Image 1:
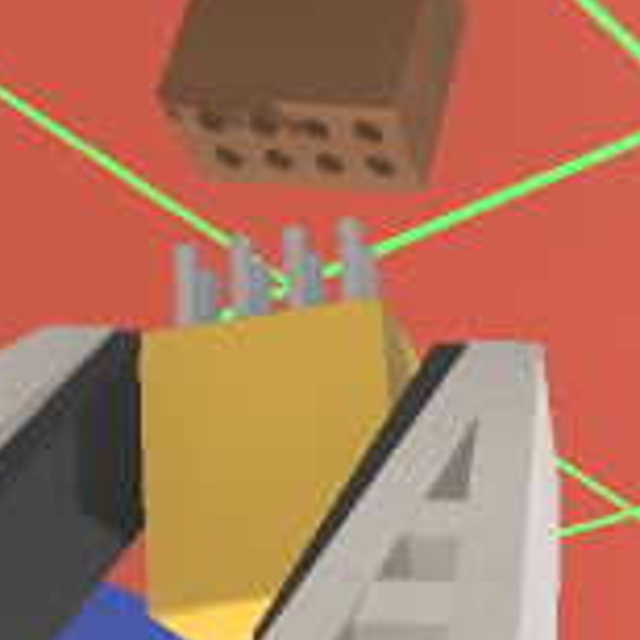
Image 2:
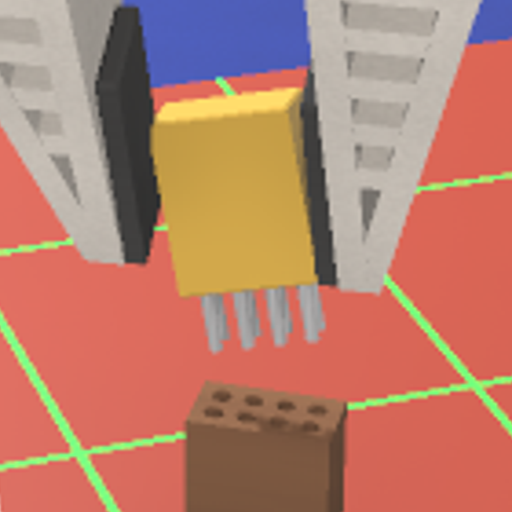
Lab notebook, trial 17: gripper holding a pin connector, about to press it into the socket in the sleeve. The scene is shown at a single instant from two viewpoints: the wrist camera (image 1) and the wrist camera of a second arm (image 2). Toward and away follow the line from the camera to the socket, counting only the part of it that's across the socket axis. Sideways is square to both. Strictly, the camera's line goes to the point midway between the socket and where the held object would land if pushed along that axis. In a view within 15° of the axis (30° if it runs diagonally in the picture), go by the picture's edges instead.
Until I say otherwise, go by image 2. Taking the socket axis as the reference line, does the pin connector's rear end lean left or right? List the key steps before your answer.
Tip at (268, 339)
20 mm back along its center line: (234, 159)
If it were straight, that would be at (272, 170)
The difference has a component of 38.5 px left
At about 9.65 px/mm, that's 38.5 / 9.65 = 4.0 mm
Its rear end leans asin(4.0 / 20) = 12° that way, so its tip points right
Answer: left

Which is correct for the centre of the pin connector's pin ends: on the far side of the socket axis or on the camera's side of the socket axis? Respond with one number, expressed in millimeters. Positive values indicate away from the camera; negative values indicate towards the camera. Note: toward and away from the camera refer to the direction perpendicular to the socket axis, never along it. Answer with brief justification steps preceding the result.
Image 2: tip at (268, 339), socket at (266, 410)
Image 1: tip at (277, 250), socket at (294, 146)
Let g be the gap along the axis, d the offset away from image 2's camera, and s the offset to the right in image 2
s ≈ -0.1 mm
In image 2 it looks 7.5 mm out along the axis: 0.86 g + 0.52 d = 7.5
In image 1 it looks 0.8 mm across the axis (right is positive): 0.62 d - 0.78 s = 0.8
Solving: g = 8.0 mm, d = 1.2 mm
Answer: 1.2

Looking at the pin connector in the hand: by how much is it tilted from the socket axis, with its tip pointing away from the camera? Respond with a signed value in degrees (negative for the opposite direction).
-11

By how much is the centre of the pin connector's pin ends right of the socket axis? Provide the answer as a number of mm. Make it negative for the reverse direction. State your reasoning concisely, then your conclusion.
Tip at (268, 339), socket at (266, 410)
Gap along the axis ≈ 8.0 mm
Pushed straight in, it lands at (266, 405)
Its miss has a component of 0.7 px left
Scale that way ≈ 9.39 px/mm
Offset = 0.7 / 9.39 = 0.1 mm
Answer: -0.1
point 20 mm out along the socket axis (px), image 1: (221, 390)
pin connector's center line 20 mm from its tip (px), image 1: (294, 527)
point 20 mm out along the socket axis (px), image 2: (271, 244)
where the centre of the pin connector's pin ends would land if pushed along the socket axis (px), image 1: (304, 157)

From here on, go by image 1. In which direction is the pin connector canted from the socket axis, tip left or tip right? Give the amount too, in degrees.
left, 16°

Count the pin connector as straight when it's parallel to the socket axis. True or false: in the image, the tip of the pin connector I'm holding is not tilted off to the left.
False
